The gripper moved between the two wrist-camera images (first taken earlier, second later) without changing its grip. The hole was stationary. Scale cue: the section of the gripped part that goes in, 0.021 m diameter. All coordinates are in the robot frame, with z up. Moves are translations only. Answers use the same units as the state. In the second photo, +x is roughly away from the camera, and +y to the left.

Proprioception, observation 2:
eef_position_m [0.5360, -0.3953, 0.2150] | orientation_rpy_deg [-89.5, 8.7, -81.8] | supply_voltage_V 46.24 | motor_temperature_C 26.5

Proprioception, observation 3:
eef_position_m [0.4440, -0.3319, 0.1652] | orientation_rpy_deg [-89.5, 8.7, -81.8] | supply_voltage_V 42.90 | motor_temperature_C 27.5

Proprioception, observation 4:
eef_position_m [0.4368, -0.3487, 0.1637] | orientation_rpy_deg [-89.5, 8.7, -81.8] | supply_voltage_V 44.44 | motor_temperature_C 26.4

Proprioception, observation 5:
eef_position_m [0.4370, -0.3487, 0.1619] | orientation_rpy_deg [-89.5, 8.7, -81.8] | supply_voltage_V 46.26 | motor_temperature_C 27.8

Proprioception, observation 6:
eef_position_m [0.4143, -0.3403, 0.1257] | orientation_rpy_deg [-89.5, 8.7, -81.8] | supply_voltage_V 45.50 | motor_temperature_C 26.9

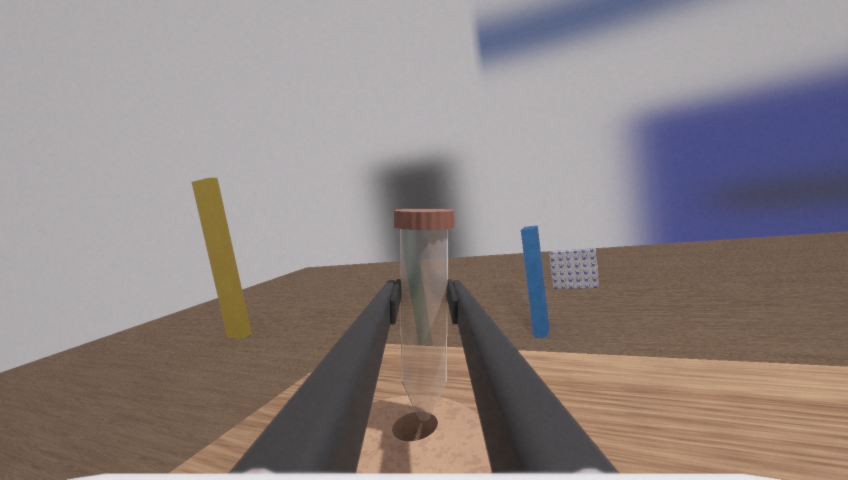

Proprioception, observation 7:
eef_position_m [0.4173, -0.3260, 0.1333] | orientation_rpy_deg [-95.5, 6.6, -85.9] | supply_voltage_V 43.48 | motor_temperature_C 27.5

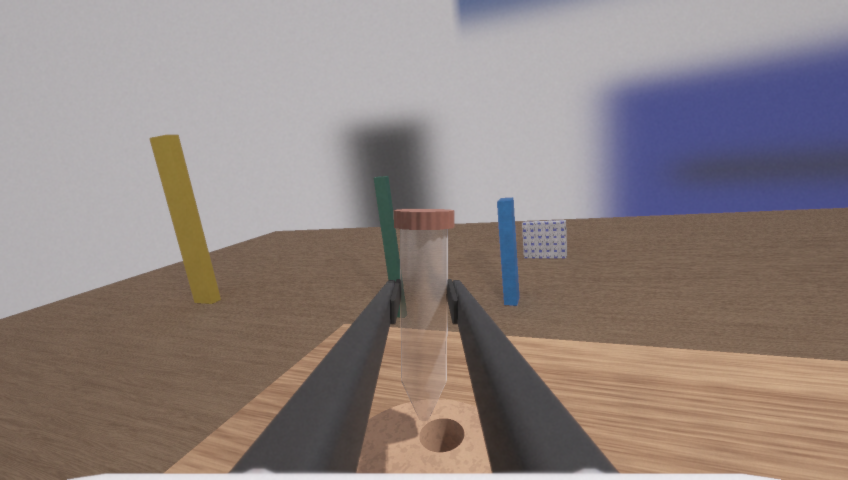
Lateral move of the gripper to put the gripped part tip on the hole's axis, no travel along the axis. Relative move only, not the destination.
[0.0010, -0.0072, 0.0000]

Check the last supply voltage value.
43.48 V

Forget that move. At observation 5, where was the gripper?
[0.4370, -0.3487, 0.1619]
